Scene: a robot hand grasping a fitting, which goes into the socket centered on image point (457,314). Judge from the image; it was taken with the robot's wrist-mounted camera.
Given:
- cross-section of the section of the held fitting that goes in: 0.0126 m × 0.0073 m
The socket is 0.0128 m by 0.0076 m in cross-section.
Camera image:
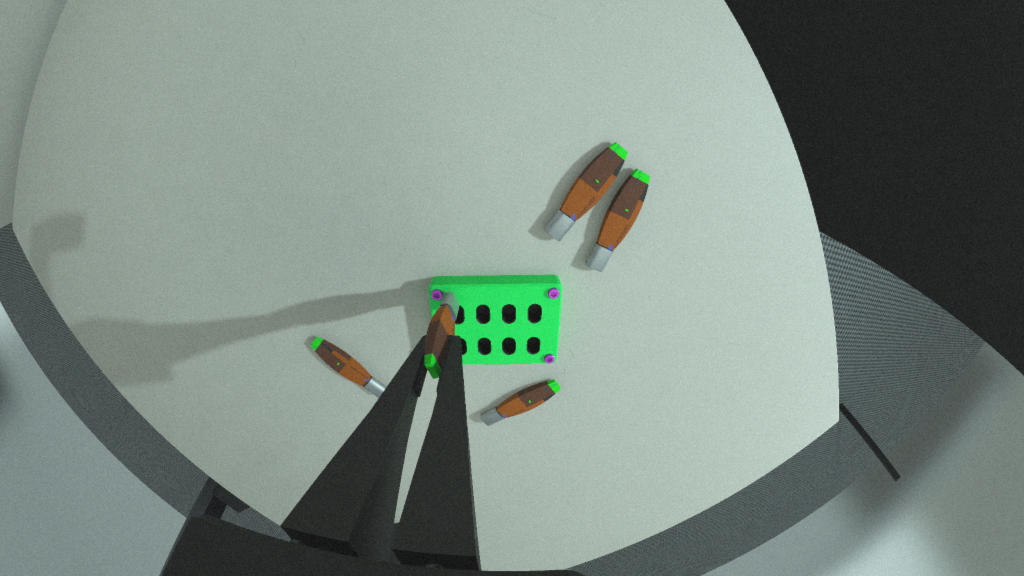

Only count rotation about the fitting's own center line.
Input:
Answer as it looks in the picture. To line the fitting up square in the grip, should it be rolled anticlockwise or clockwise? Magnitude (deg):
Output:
Clockwise, 19 degrees
